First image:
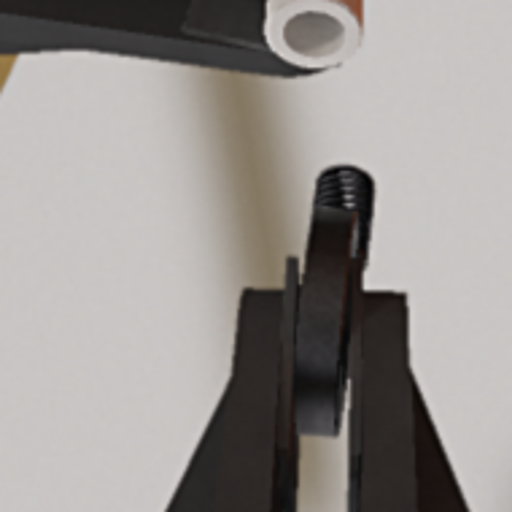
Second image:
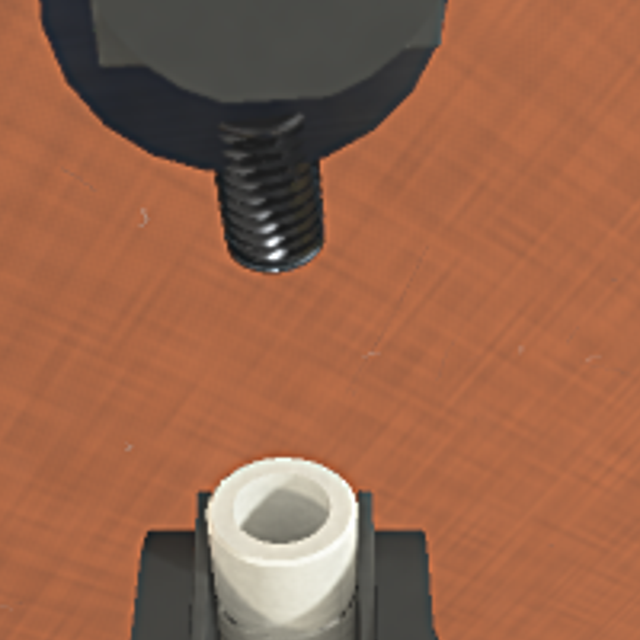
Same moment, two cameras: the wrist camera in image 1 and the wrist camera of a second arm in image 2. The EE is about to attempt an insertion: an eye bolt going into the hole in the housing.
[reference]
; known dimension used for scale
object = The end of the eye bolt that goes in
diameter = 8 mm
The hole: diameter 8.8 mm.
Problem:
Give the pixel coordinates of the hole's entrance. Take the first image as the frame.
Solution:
[314, 34]

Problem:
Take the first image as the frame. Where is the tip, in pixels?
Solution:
[346, 183]

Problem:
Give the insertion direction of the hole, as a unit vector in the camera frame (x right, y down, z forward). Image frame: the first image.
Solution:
[0.01, -0.86, 0.51]

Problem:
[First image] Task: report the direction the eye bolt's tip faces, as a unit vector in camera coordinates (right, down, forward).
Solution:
[0.09, -0.82, 0.56]

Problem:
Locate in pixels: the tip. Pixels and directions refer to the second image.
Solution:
[275, 242]

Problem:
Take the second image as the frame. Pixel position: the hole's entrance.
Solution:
[281, 507]

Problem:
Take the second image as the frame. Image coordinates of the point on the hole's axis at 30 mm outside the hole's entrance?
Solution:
[266, 222]

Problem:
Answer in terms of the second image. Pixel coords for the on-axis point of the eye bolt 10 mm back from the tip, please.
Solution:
[262, 132]

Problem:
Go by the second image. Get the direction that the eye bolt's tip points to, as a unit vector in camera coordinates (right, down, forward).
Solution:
[0.07, 0.59, 0.81]

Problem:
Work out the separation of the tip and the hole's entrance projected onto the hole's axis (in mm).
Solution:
24.8 mm

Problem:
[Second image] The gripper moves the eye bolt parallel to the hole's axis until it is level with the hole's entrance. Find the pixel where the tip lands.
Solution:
[286, 468]

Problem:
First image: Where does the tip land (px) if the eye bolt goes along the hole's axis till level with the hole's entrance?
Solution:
[349, 40]

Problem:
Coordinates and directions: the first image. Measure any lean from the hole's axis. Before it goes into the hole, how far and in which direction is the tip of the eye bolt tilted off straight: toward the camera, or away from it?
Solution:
3° away from the camera

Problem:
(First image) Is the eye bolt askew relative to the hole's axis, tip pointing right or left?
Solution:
Right

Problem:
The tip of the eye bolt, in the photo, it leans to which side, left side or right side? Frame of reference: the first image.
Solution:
right
